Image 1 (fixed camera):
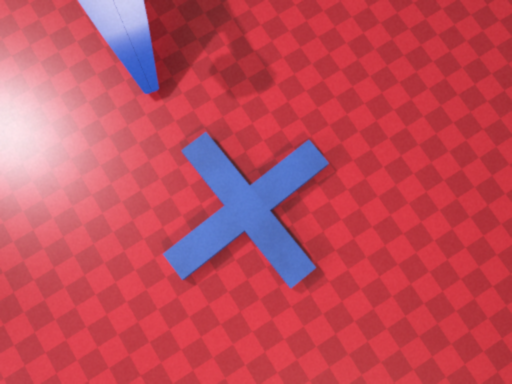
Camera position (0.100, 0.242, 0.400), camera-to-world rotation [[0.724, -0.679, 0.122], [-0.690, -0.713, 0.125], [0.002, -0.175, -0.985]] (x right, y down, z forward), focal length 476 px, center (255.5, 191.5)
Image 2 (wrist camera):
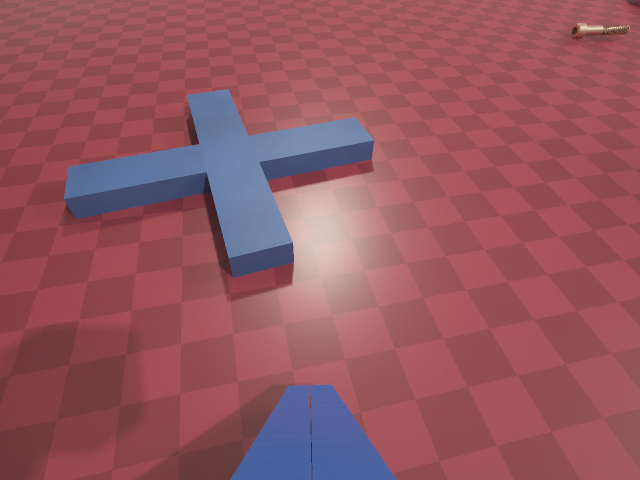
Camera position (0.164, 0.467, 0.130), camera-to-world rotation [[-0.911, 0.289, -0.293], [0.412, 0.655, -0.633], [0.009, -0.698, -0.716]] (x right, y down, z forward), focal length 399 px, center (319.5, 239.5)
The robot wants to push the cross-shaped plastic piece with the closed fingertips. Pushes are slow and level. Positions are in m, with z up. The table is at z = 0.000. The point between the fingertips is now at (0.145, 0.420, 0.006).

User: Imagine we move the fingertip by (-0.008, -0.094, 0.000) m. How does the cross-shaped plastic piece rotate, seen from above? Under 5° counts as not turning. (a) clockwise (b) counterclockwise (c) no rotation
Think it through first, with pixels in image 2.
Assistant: The push goes from (310, 398) to (246, 209).
In image 2, it goes mostly up.
The center of mass is at (230, 162).
The push's line passes through the center of mass.
Pushing up, through the center of mass, slides it with almost no turn.
Answer: c
